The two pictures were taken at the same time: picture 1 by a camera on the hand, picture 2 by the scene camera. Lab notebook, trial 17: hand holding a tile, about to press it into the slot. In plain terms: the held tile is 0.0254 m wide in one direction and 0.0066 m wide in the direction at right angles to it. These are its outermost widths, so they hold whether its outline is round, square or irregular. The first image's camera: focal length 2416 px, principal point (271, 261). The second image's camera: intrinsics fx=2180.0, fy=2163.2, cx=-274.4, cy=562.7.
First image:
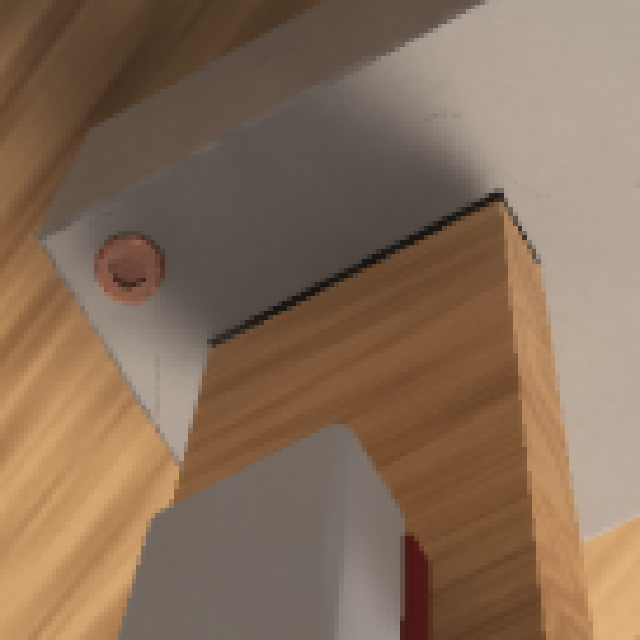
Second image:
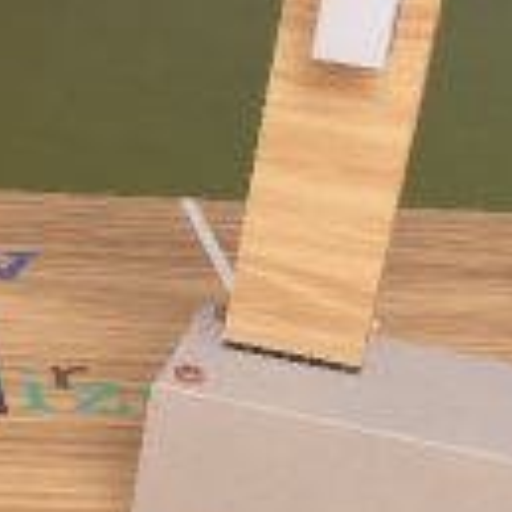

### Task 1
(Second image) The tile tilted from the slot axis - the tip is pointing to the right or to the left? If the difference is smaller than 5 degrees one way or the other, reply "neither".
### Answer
neither
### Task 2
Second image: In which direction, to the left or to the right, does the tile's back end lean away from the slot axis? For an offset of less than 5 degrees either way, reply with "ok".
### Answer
ok
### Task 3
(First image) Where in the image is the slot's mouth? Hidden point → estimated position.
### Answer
(373, 303)
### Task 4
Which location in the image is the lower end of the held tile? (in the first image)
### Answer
(374, 310)
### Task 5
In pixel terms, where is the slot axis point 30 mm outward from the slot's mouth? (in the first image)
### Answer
(363, 455)
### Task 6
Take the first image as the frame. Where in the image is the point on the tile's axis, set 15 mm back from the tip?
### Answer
(369, 380)
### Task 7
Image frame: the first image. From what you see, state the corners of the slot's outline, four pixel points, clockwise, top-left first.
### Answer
(207, 341), (499, 189), (542, 265), (251, 413)
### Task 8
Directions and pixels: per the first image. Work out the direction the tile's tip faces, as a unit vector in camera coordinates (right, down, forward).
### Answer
[0.06, -0.31, 0.95]
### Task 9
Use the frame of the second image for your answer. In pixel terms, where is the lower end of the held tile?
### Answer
(293, 347)
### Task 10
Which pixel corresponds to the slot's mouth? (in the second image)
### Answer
(292, 354)
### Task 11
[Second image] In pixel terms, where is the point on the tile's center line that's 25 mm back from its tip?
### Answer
(318, 221)
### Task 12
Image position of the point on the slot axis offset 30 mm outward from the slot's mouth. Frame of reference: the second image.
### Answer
(321, 203)
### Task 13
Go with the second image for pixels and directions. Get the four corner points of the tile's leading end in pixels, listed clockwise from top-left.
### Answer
(230, 327), (365, 354), (359, 368), (222, 339)
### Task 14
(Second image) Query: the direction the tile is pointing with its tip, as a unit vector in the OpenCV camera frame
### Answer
[-0.05, 0.86, 0.50]
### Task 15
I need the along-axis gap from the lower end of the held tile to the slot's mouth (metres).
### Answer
0.0015
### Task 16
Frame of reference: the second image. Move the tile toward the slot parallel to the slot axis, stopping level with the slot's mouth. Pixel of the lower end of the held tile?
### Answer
(292, 354)
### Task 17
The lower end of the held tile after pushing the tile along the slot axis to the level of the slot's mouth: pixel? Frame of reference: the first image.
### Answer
(374, 303)
